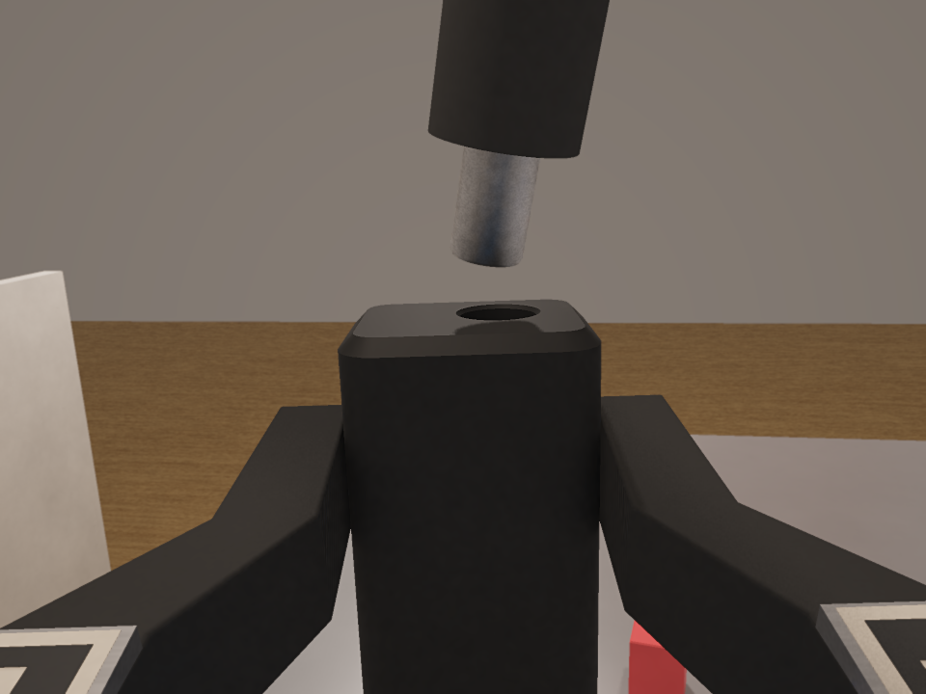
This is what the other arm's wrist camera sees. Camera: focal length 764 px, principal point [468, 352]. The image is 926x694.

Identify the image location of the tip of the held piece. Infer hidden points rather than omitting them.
[485, 255]

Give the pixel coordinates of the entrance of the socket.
[498, 311]

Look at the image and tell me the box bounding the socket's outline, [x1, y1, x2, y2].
[460, 304, 536, 319]

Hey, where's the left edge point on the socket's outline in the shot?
[459, 312]

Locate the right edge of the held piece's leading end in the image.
[520, 260]

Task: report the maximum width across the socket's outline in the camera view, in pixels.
76 px

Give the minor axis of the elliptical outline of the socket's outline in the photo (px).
15 px

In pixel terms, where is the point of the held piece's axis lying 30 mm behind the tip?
[522, 19]

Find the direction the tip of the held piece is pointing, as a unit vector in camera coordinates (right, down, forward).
[-0.14, 0.90, 0.41]

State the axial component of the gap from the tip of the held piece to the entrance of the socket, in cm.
0.72 cm

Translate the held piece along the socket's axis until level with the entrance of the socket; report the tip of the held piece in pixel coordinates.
[487, 307]

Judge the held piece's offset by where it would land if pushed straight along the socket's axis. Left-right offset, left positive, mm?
1.5 mm

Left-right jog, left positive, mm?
-1.5 mm

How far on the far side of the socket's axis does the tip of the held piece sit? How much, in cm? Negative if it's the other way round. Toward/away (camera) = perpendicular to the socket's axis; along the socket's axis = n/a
0.34

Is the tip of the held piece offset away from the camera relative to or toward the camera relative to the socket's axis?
Away

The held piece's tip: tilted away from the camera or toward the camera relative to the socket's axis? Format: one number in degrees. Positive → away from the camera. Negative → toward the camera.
10

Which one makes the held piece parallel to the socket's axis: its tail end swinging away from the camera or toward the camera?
Away

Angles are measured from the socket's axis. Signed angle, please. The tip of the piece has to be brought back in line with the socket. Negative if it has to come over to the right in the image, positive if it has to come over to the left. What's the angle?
-10°

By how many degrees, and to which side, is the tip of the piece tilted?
10° to the left
